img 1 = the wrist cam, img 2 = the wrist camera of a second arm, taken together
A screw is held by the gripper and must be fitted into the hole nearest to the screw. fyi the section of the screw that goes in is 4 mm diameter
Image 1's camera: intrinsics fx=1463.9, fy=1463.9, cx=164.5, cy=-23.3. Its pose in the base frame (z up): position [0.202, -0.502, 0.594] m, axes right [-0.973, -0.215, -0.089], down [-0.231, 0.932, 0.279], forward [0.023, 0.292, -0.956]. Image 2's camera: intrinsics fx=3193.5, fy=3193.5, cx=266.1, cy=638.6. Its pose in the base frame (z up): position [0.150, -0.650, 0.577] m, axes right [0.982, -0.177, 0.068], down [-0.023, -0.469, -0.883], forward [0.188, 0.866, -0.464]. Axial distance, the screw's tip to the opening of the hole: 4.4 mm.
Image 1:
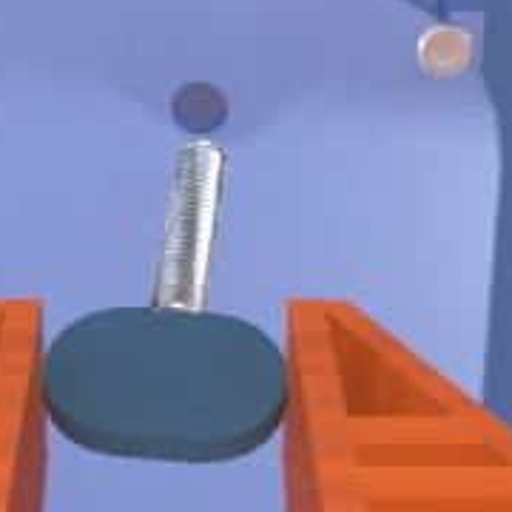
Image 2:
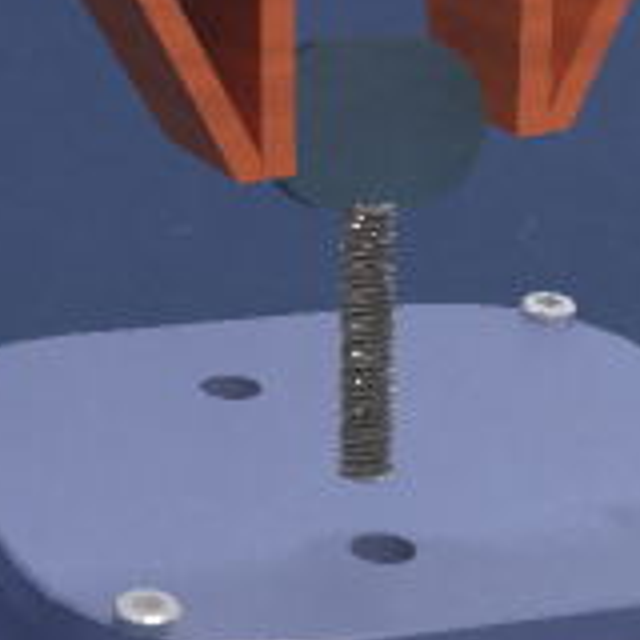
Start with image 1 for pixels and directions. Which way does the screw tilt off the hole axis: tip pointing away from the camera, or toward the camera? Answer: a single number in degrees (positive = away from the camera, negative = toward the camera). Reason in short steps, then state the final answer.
Tip at (202, 158)
20 mm back along its center line: (172, 337)
If it were straight, that would be at (183, 276)
The difference has a component of 66.7 px away from the camera
At about 13.05 px/mm, that's 66.7 / 13.05 = 5.1 mm
Its tail end leans asin(5.1 / 20) = 15° that way, so its tip points toward the camera
Answer: -15

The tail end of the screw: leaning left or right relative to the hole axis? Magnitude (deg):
0 degrees

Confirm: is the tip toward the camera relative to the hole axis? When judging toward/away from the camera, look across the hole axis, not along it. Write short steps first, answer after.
Image 1: tip at (202, 158), hole at (199, 108)
Image 2: tip at (365, 476), hole at (383, 548)
Let g be the gap along the axis, d the offset away from image 1's camera, and s the offset to the right in image 1
s ≈ 1.0 mm
In image 1 it looks 4.0 mm out along the axis: 0.37 g + 0.93 d - 0.01 s = 4.0
In image 2 it looks 4.8 mm out along the axis: 0.9 g + 0.41 d - 0.14 s = 4.8
Solving: g = 4.3 mm, d = 2.6 mm
Answer: No
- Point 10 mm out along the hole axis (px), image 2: (395, 416)
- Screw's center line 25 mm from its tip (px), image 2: (369, 111)
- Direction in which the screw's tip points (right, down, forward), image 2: [-0.01, 0.97, 0.23]
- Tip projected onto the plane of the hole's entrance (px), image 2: (359, 533)
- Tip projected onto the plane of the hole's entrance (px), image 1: (206, 138)
